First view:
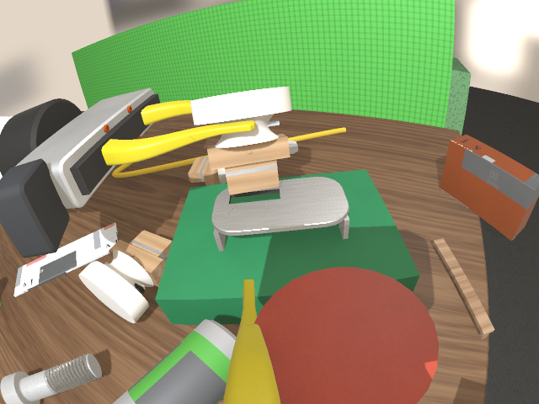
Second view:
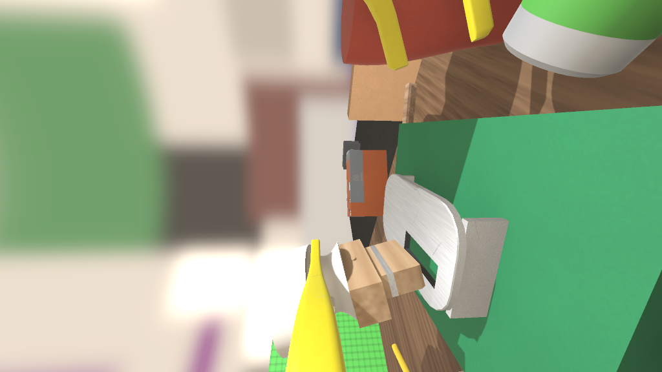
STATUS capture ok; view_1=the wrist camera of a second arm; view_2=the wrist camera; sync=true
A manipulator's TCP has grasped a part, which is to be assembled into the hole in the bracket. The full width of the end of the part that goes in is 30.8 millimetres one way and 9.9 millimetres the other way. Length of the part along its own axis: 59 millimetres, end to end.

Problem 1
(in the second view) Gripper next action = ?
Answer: Swing the part's rear end 13.7 degrees up in the image and 7.9 degrees towards the camera, pivoting on its leading end. Twist it 9.4 degrees clockwise, as seen from its rear end. Shift the part 2 mm up in the image and 1 mm towards the camera. Then push it straight in.
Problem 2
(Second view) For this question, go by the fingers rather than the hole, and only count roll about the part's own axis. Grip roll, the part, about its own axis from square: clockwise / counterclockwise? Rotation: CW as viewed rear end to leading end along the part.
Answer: Counterclockwise
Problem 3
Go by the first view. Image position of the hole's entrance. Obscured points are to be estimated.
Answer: [254, 196]
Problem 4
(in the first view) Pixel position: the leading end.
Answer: [253, 188]
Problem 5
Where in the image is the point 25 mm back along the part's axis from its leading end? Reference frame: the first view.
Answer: [247, 149]
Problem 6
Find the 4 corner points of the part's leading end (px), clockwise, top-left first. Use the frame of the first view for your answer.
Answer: [230, 190], [275, 182], [278, 186], [230, 195]
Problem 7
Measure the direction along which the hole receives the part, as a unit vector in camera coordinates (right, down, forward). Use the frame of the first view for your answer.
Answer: [0.11, 0.80, 0.59]
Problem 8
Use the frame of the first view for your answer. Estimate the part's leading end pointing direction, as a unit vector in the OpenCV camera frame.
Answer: [0.13, 0.93, 0.34]
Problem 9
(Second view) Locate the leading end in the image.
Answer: [408, 259]
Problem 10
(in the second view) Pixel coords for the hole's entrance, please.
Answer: [418, 255]
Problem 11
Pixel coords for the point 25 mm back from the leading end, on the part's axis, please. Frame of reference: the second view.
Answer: [357, 274]
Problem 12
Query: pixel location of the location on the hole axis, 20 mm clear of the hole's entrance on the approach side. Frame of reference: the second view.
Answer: [376, 256]
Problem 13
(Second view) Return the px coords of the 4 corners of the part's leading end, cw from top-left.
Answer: [395, 240], [420, 264], [425, 285], [399, 256]
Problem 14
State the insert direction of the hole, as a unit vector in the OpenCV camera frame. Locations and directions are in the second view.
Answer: [1.00, 0.00, 0.07]
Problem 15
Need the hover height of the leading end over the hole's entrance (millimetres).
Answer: 4
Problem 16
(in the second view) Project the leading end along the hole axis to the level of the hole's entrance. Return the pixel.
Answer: [417, 259]
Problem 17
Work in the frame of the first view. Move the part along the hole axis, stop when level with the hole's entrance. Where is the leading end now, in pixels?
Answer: [254, 194]
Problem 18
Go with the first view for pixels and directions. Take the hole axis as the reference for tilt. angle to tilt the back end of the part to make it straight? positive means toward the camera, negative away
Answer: +15.8°
